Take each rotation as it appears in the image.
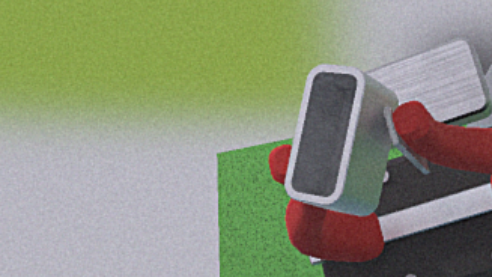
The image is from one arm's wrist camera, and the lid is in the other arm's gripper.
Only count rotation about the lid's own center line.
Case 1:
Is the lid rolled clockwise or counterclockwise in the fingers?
clockwise
